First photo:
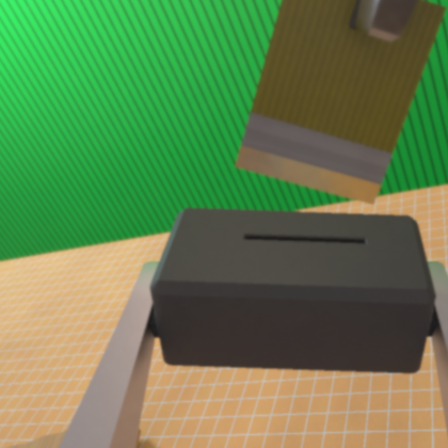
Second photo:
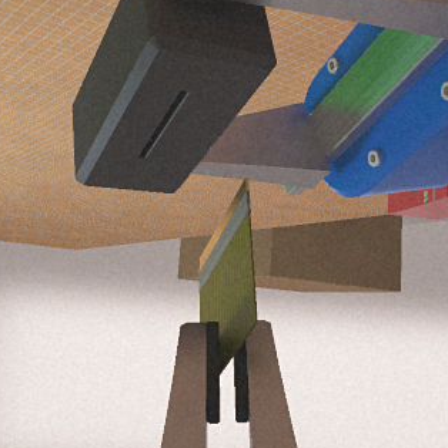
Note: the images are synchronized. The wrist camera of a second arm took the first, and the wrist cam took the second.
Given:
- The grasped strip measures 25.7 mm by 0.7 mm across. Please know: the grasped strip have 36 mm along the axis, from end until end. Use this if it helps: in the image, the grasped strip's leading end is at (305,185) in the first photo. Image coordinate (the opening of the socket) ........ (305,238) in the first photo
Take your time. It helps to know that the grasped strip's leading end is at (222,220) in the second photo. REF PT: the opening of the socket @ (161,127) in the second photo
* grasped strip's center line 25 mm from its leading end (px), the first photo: (350,48)
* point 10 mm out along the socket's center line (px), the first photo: (306,201)
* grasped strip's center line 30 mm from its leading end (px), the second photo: (225,337)
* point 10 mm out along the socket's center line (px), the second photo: (166,166)
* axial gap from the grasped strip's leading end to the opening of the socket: 0.0219 m
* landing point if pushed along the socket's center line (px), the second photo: (209,134)
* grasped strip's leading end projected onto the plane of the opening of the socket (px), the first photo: (303,276)
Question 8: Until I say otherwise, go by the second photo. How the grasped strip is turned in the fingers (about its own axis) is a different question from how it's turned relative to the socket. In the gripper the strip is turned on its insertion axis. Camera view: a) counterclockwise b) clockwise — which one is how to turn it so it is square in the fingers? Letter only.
a
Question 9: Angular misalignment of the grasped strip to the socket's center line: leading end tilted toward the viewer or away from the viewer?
away
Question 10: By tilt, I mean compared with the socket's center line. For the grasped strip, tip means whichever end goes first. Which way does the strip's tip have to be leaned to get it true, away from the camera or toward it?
Toward
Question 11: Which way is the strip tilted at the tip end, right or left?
Right
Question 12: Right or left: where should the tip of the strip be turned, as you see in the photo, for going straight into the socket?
left
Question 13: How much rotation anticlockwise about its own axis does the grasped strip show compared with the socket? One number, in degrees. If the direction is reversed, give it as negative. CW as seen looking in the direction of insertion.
1
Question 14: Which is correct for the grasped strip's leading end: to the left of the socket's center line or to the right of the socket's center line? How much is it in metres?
right, 0.0103 m
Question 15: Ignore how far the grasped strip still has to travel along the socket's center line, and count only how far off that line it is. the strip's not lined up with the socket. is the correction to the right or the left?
to the left
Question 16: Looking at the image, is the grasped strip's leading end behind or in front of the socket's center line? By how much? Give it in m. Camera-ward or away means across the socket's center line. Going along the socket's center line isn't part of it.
behind, 0.0053 m
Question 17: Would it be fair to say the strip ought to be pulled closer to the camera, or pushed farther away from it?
pulled
